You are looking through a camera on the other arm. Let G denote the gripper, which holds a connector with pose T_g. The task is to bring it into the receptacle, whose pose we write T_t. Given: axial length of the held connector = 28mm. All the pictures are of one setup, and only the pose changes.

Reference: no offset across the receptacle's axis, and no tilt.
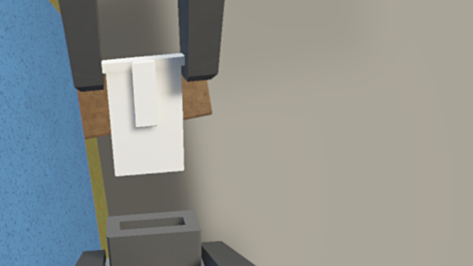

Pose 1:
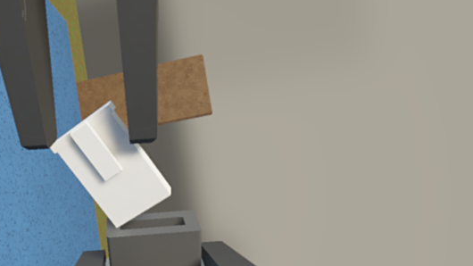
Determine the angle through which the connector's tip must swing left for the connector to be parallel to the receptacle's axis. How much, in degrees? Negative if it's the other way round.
32
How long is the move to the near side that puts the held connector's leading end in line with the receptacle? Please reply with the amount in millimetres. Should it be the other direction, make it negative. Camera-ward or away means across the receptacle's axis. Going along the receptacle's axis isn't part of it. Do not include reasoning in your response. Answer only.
-0.2
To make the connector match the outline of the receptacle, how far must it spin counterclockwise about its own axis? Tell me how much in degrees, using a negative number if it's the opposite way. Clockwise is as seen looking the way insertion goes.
7
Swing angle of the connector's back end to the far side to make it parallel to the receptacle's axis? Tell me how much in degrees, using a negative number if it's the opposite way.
-5
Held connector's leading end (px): (144, 208)
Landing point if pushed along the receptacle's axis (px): (145, 224)
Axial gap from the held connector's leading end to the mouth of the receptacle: 4.6 mm

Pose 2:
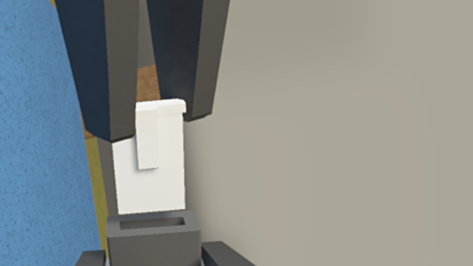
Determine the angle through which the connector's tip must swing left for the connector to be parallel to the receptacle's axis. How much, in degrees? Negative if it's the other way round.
0
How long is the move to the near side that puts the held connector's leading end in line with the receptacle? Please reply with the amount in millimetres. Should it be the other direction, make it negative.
0.0
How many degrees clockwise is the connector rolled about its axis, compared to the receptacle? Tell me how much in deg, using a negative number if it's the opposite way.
0
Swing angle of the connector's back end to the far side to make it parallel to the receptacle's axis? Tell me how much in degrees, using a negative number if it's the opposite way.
0
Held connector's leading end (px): (151, 208)
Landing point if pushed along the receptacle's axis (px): (151, 223)
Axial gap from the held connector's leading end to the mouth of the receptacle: 4.4 mm
